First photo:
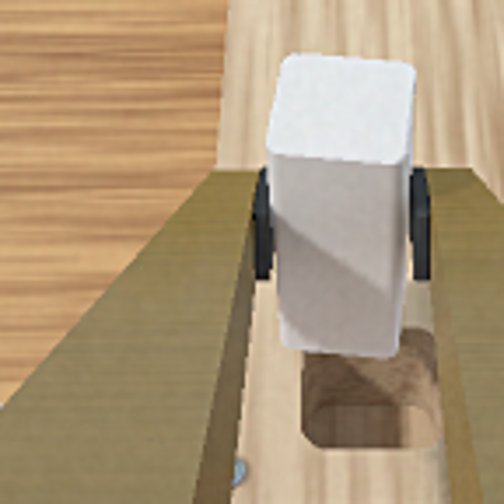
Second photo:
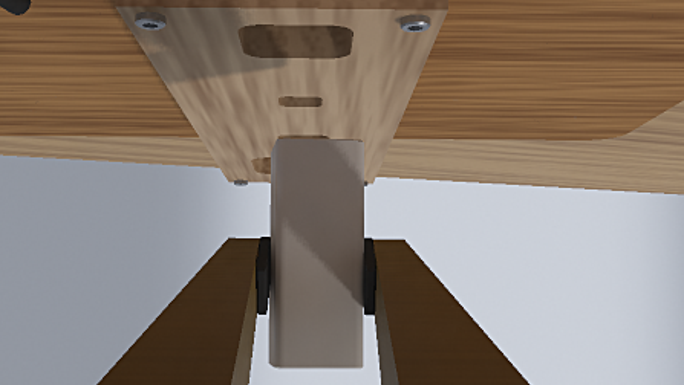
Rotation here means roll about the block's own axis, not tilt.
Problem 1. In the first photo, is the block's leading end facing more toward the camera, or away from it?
away
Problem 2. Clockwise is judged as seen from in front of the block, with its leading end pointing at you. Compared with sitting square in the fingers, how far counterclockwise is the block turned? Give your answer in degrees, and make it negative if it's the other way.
7
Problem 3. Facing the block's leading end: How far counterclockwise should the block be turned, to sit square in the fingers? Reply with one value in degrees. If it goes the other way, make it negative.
-7
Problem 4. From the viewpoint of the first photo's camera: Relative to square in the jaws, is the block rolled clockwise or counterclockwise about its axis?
clockwise
